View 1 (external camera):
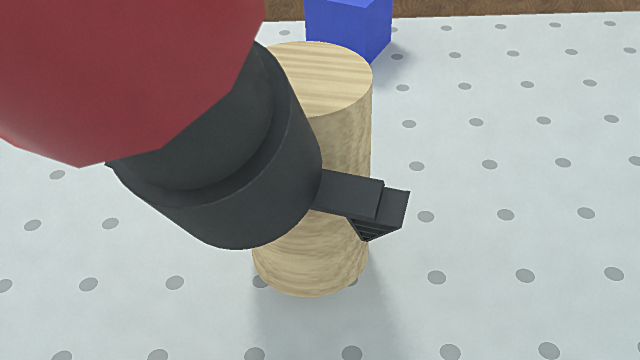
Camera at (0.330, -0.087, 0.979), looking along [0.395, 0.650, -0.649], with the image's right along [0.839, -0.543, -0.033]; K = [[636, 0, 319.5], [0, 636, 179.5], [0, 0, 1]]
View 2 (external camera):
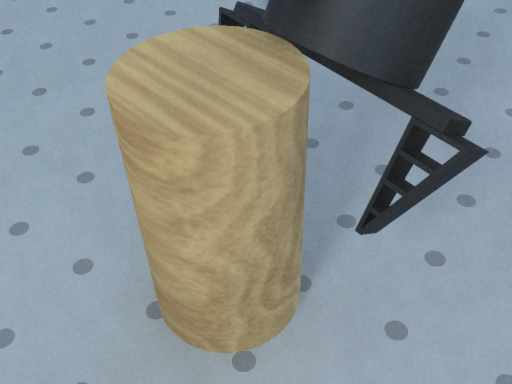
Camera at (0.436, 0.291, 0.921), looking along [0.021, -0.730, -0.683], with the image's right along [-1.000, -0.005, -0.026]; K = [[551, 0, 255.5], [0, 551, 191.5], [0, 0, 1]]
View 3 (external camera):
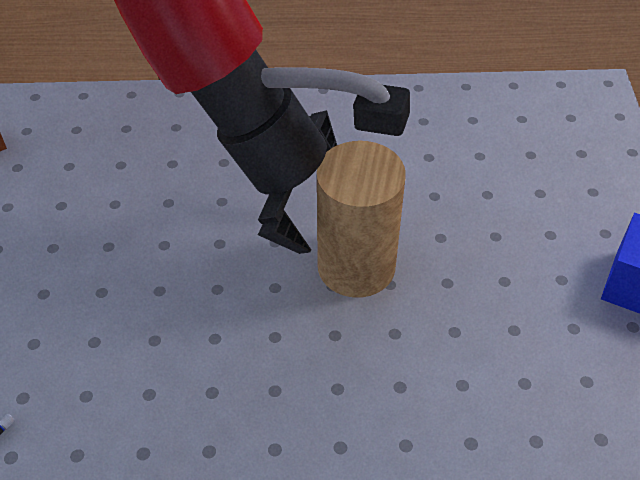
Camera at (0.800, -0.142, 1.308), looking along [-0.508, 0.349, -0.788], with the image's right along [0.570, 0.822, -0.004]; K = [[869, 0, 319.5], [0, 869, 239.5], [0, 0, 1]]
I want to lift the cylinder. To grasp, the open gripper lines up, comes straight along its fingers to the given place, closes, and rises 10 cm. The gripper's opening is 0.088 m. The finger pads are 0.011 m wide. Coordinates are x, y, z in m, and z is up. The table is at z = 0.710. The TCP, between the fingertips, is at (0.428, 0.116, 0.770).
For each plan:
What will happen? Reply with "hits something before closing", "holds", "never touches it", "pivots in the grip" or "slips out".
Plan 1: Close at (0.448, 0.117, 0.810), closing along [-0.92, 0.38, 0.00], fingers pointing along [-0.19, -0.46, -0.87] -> holds
